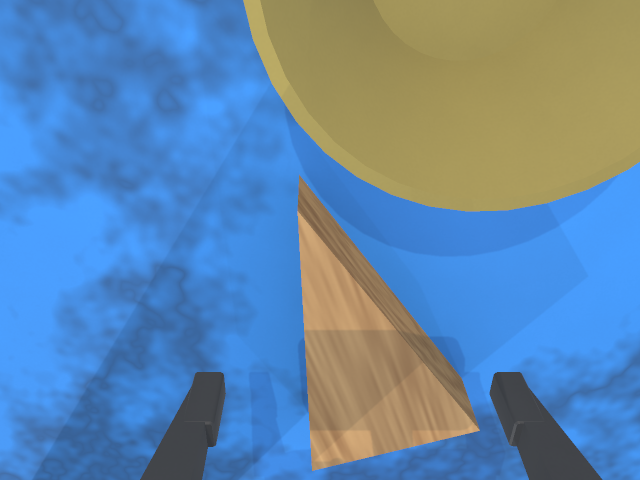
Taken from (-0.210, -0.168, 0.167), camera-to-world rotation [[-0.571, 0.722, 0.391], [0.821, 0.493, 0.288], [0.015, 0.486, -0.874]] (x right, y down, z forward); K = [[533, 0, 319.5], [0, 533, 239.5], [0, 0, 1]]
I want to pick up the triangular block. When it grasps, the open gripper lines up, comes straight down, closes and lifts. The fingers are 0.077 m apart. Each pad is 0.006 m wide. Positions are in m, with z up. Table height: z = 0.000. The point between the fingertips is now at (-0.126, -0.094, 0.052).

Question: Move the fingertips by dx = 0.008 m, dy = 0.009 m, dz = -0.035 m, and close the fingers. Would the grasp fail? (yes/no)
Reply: no

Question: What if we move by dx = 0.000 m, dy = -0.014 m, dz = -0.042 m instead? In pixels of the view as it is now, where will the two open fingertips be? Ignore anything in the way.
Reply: (207, 280) and (427, 281)

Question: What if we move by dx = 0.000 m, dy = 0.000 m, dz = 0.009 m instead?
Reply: (220, 406) and (500, 406)

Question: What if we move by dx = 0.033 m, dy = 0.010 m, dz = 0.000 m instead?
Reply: (200, 459) and (442, 458)

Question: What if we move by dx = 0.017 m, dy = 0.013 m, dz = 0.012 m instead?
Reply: (230, 467) and (496, 466)

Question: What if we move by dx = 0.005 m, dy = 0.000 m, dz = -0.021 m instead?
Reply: (226, 346) and (461, 346)
